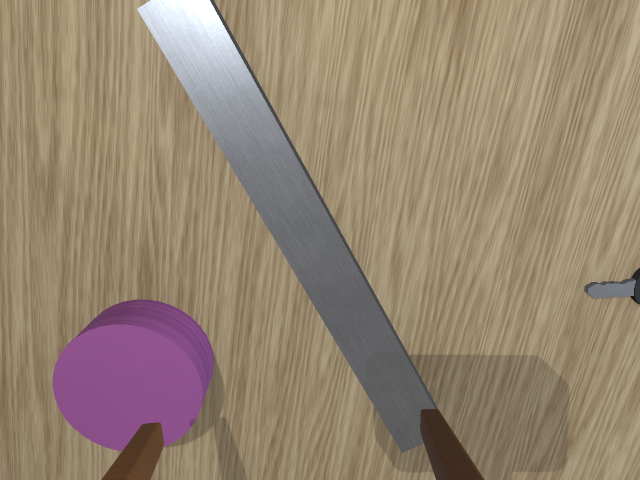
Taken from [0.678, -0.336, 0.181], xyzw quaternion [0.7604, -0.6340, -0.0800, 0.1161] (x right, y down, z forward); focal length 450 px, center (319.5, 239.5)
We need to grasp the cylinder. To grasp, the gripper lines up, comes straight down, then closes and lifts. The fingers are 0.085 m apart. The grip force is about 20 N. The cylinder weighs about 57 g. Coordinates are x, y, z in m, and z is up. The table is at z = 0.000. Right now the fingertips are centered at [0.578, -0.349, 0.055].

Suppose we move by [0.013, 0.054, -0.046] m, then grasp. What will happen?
A finger catches its edge, and pushes it aside.
